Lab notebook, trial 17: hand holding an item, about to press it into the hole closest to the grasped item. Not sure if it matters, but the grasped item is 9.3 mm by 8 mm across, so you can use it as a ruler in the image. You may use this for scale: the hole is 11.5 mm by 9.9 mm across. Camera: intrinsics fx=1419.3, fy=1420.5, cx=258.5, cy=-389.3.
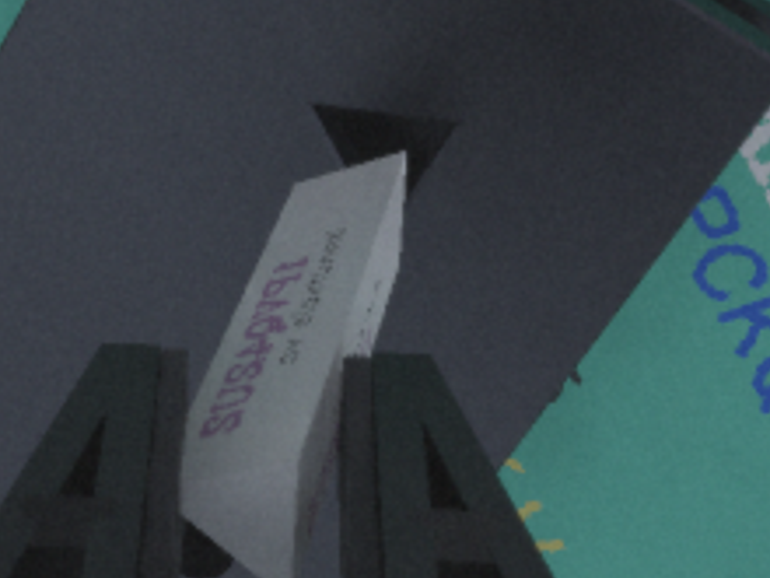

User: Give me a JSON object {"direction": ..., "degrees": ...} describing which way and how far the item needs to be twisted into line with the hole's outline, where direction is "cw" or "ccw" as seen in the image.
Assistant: {"direction": "cw", "degrees": 26.0}
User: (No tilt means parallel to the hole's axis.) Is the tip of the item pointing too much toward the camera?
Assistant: Yes
